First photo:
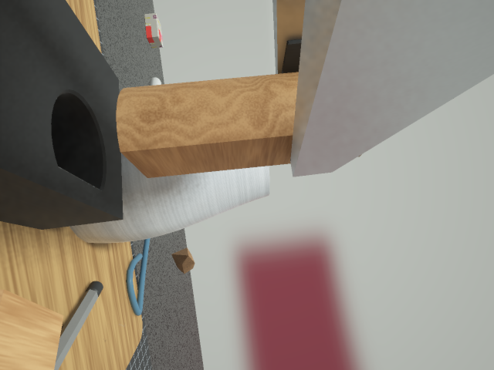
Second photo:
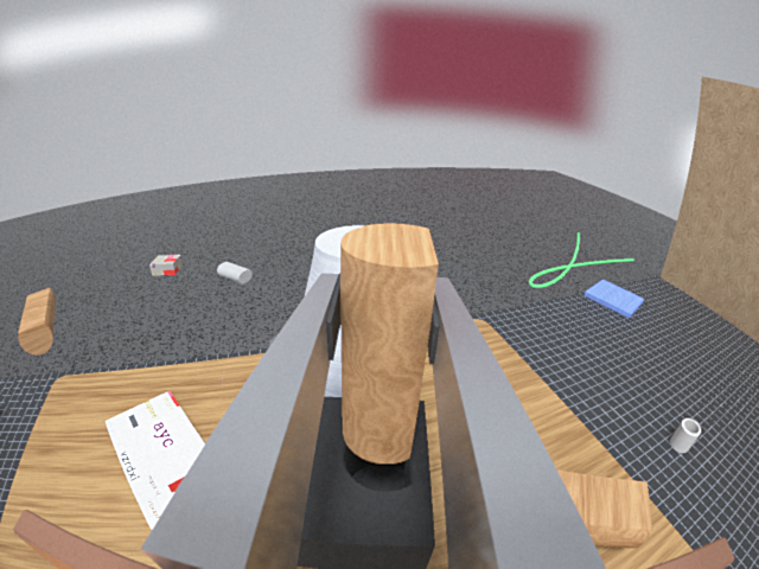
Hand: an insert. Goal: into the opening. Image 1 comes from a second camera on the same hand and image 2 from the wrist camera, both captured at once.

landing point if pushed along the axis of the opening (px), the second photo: [383, 454]
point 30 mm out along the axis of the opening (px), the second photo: [388, 414]

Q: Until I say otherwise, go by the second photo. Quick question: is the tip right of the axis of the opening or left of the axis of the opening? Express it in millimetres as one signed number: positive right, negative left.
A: -1.0

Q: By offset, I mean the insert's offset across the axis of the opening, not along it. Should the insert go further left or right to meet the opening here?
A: right
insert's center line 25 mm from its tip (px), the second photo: [388, 390]
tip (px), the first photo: [134, 139]
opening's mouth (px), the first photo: [83, 147]
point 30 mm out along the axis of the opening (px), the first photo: [164, 138]
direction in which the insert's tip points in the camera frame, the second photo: [-0.04, 0.89, 0.46]

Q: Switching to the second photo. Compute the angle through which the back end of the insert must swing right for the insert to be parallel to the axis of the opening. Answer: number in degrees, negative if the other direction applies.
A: -1
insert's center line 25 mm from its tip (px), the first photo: [201, 133]
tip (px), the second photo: [384, 430]

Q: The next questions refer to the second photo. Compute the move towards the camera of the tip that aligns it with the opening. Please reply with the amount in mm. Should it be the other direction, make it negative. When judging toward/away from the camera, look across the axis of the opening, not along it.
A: 0.3
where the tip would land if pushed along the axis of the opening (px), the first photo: [83, 145]
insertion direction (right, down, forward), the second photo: [-0.03, 0.88, 0.47]
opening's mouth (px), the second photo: [385, 455]
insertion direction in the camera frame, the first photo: [-0.99, 0.12, -0.03]

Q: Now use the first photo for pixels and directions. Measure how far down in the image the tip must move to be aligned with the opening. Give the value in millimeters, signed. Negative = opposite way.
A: 0.8
